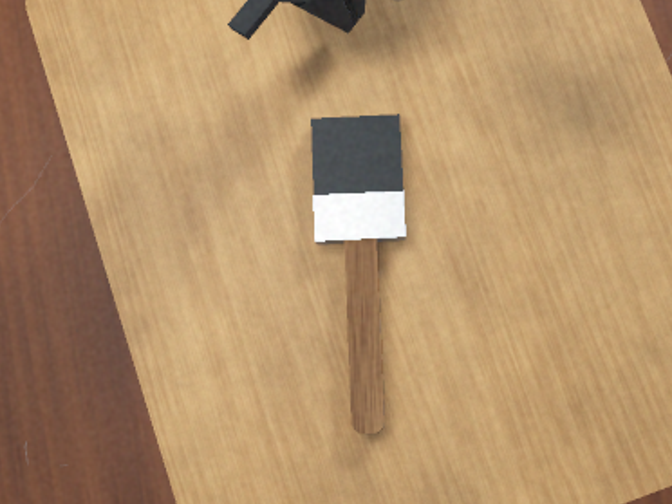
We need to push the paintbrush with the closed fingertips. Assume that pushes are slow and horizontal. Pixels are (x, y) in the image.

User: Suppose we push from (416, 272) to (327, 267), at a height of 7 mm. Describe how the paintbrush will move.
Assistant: It slides, and turns clockwise by about 30° (seen from above).
